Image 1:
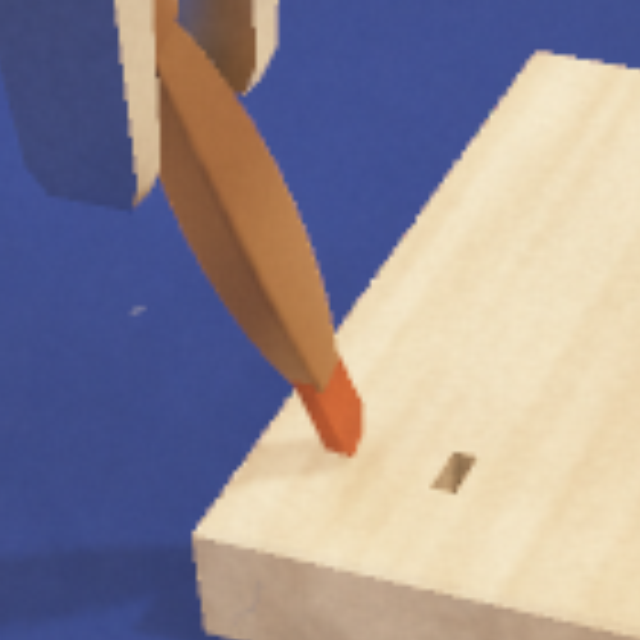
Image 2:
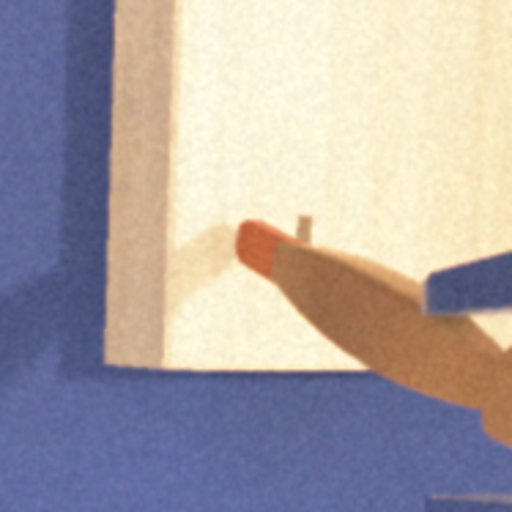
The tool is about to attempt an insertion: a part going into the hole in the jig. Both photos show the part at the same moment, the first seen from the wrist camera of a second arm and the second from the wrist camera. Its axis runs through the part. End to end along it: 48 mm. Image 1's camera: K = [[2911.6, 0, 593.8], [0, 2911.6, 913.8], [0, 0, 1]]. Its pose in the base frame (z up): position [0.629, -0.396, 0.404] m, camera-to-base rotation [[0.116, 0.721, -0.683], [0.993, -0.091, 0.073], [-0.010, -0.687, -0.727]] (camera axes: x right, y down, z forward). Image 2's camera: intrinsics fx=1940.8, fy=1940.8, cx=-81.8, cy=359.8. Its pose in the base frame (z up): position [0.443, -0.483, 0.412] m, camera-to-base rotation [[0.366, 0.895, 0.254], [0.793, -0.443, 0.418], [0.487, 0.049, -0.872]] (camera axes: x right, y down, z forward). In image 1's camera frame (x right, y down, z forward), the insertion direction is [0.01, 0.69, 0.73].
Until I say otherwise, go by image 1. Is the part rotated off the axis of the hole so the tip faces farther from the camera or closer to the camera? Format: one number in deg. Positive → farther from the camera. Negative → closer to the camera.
+12.0
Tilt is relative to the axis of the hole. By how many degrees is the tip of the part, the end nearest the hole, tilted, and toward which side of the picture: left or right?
14.7° to the right
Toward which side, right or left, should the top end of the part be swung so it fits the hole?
right
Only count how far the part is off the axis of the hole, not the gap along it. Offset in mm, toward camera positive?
-2.9 mm
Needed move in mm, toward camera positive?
2.9 mm
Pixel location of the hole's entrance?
[454, 472]
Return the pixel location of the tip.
[353, 443]
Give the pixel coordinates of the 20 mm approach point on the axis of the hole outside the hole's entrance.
[438, 191]
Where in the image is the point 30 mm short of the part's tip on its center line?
[177, 95]
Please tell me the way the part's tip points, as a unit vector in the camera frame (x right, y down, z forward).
[0.24, 0.49, 0.84]
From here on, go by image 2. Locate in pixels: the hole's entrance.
[304, 238]
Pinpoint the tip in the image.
[240, 235]
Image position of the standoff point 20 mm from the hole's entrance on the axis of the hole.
[491, 237]
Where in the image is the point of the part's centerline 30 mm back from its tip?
[462, 365]
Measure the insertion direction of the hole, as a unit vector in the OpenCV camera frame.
[-0.49, -0.05, 0.87]
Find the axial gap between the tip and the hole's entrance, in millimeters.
0.5 mm
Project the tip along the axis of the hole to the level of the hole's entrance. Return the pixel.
[236, 235]
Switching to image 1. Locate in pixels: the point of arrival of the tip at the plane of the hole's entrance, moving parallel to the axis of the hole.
[353, 450]
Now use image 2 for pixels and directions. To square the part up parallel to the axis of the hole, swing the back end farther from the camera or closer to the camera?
farther
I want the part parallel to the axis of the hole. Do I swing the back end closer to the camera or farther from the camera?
farther
